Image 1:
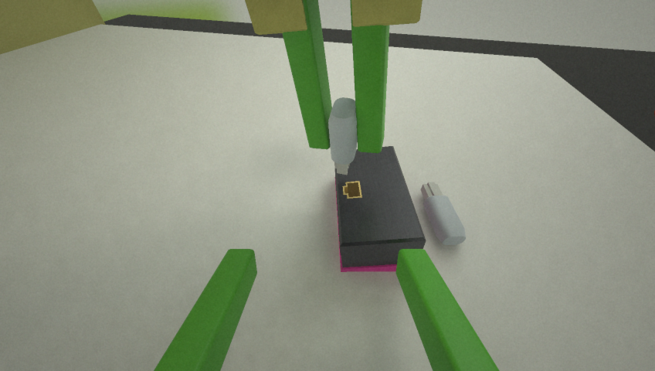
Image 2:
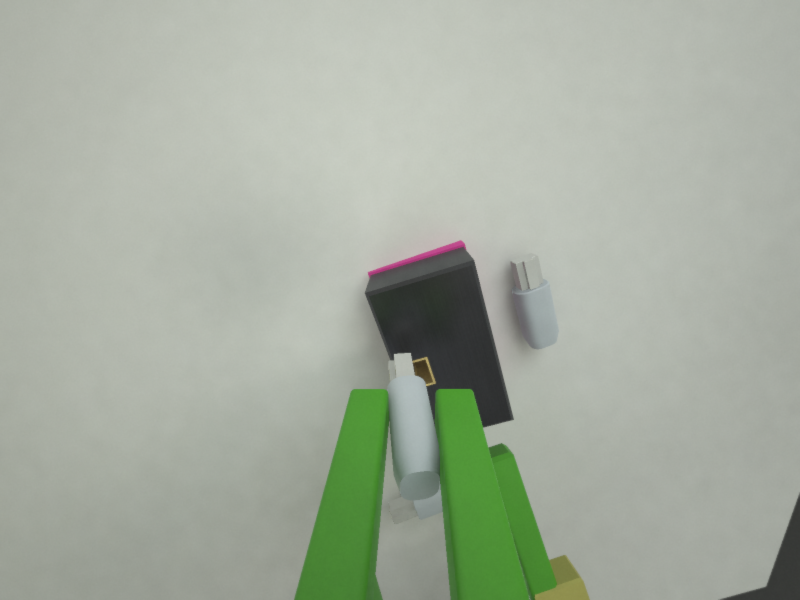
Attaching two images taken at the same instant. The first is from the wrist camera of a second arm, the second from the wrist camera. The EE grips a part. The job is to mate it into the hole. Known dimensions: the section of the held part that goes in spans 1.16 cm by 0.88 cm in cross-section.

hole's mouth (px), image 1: (353, 189)
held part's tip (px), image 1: (343, 167)
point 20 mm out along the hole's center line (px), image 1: (352, 166)
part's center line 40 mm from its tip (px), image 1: (343, 121)
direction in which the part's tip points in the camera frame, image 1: [0.06, 0.51, 0.86]
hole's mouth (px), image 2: (421, 373)
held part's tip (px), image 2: (402, 364)
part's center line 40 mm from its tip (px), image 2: (415, 456)
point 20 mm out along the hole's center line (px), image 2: (424, 402)
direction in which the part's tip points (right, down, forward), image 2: [-0.12, -0.53, 0.84]
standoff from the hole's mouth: 9.1 mm
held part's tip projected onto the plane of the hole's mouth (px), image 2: (402, 352)
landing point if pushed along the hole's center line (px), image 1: (344, 176)

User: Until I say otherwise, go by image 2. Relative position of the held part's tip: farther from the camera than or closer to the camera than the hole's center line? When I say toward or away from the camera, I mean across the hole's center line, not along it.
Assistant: closer

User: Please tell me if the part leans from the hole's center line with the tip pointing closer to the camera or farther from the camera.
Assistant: closer

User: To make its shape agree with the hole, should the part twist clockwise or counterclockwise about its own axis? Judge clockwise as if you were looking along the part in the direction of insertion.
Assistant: counterclockwise

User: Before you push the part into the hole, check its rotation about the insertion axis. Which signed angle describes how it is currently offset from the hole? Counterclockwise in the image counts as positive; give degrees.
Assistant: -17°

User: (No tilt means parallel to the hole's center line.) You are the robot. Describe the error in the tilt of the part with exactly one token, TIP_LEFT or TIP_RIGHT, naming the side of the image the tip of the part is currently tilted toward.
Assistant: TIP_LEFT

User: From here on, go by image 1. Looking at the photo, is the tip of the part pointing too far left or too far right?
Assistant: It's pointing too far left.
